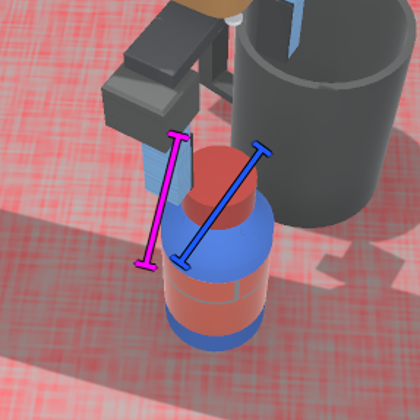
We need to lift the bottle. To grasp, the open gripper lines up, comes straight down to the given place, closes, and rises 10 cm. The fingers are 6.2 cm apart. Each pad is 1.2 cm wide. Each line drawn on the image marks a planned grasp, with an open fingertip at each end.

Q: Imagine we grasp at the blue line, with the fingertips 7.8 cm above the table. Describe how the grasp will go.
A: It's held firmly, and lifts cleanly.
